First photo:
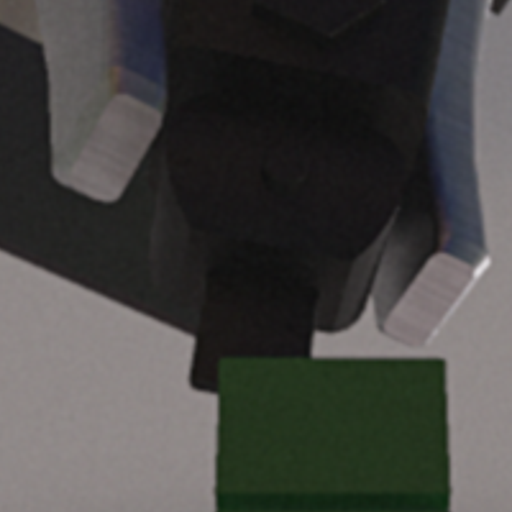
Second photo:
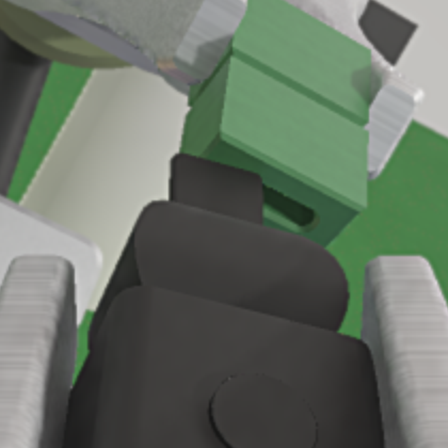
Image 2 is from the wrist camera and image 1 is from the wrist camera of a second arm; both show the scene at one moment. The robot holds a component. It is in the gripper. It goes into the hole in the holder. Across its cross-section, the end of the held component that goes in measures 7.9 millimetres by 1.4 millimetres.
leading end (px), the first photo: (246, 394)
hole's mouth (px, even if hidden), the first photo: (332, 391)
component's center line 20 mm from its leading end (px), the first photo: (279, 172)
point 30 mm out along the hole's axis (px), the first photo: (332, 62)
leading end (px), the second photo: (216, 168)
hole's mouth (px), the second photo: (268, 202)
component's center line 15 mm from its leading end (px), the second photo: (215, 304)
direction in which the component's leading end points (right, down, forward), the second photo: [0.01, -0.74, 0.68]
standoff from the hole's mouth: 1 mm
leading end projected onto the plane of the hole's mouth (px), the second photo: (217, 164)
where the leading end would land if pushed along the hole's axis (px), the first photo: (246, 400)
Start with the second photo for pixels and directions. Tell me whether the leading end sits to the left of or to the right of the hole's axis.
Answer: left
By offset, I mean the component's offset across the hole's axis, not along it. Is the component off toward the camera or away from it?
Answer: toward
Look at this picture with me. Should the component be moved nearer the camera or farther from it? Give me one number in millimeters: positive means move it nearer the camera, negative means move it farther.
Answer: -3 mm
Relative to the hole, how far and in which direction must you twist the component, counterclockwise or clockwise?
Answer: Twist it 10.7° clockwise.
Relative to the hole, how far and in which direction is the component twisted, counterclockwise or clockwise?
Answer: It's twisted 10.7° counterclockwise.
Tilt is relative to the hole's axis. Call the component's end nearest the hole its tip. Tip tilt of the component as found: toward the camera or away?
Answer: As found, the tip is tilted 1.6° toward the camera.
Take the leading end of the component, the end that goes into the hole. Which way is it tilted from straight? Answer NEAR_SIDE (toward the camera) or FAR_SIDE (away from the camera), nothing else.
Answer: NEAR_SIDE
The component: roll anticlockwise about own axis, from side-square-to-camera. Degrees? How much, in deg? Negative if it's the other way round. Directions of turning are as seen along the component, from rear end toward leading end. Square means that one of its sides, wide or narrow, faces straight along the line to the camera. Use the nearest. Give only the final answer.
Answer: -20.0
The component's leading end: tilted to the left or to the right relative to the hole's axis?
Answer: left
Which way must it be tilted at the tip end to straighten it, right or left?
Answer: right
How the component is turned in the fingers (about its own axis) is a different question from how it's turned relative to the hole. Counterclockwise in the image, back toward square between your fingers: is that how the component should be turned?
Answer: Yes
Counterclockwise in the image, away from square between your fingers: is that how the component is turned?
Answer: No
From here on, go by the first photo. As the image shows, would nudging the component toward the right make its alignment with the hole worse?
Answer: No
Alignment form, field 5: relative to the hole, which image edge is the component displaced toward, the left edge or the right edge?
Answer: Left edge
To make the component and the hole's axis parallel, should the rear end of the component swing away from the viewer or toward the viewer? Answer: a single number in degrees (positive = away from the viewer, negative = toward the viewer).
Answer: -0.7
